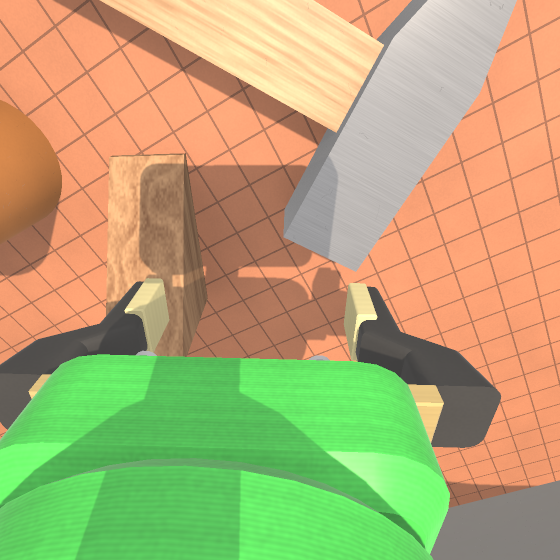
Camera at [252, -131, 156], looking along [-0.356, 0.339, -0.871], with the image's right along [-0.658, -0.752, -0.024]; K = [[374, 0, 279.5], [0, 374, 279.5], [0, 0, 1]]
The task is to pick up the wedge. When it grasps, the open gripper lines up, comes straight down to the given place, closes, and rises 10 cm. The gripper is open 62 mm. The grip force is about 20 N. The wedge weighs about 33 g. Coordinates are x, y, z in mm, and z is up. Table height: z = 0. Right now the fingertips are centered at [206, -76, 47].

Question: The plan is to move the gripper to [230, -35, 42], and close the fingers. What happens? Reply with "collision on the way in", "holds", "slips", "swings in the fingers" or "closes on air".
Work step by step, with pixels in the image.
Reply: Open fingertips: [48, 311] and [214, 315]
Their height above the table: 42 mm
Way in: clear.
Between the pads: nothing. They close 1 mm short of it.
Answer: closes on air

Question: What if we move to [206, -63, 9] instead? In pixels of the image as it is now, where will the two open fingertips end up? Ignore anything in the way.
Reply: [172, 270] and [311, 273]

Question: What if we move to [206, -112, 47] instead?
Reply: [240, 238] and [438, 242]

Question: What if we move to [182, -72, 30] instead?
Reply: [216, 320] and [367, 323]

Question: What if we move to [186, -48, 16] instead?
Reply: [180, 324] and [314, 327]

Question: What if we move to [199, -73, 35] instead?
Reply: [184, 297] and [345, 301]

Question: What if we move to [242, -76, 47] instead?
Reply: [78, 226] and [276, 230]

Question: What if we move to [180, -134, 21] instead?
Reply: [337, 224] and [501, 227]
